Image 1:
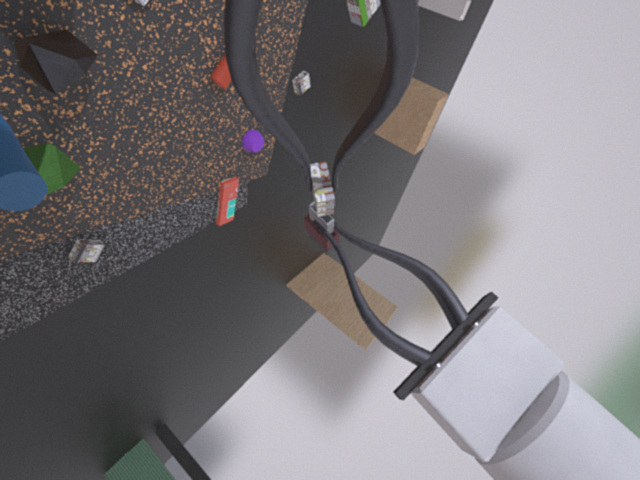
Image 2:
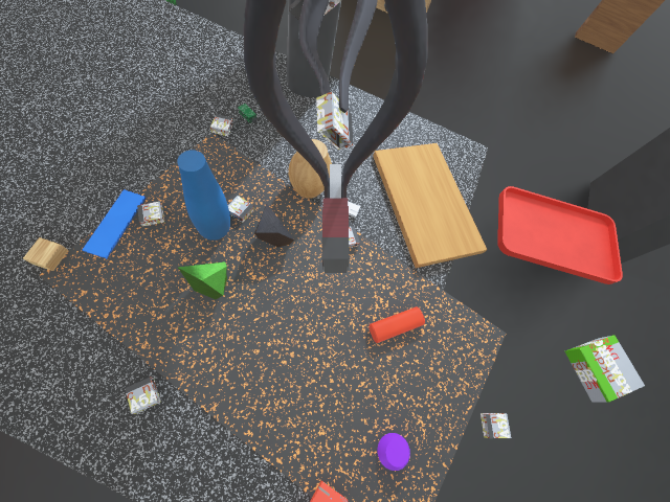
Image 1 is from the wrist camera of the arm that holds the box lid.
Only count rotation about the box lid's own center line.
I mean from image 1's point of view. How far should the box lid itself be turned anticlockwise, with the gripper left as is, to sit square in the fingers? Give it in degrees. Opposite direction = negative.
-11
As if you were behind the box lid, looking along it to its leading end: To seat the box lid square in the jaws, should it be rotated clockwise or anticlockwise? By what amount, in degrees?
clockwise, 11°
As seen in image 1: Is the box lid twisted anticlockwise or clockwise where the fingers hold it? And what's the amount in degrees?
anticlockwise, 11°
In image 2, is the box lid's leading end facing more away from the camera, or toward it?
toward
